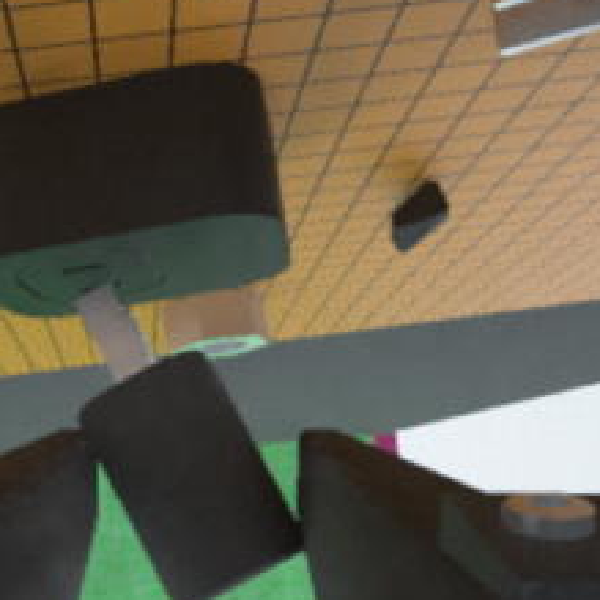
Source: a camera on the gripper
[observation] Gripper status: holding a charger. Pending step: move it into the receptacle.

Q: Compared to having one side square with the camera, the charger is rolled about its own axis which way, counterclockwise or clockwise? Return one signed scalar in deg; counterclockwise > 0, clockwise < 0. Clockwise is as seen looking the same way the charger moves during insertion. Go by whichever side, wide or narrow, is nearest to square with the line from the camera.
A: 5.4

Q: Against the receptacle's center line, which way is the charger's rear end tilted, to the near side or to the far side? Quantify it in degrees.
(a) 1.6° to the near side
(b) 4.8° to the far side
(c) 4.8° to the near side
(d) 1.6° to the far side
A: c

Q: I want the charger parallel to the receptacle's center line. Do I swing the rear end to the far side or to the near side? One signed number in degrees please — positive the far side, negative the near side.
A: 4.8

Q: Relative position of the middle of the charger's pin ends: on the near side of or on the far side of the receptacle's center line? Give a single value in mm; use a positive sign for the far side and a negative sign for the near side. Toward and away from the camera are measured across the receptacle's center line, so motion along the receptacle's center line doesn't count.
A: 4.3

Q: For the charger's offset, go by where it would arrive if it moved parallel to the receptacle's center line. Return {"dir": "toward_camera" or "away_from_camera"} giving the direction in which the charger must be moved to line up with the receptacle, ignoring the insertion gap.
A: {"dir": "toward_camera"}

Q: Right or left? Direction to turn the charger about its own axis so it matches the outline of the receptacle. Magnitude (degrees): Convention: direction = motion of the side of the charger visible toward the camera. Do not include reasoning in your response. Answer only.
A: 1.3° left

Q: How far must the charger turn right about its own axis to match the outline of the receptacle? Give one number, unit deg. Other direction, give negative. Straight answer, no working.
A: -1.3

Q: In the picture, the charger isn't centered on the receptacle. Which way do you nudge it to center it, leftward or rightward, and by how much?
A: Leftward, 0.8 mm

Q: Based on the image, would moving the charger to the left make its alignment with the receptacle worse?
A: No

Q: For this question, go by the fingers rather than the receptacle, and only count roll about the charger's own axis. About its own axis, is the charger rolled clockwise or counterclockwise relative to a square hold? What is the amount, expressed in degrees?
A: 8.7° counterclockwise
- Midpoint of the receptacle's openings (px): (92, 278)
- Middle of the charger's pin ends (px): (100, 299)
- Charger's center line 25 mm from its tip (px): (169, 431)
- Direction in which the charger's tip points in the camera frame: [-0.46, -0.88, 0.14]
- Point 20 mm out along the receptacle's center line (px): (108, 399)
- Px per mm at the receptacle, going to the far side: 1.6
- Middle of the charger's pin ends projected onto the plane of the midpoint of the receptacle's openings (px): (98, 284)
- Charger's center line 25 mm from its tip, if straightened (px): (119, 448)
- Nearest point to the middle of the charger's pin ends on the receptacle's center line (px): (94, 293)
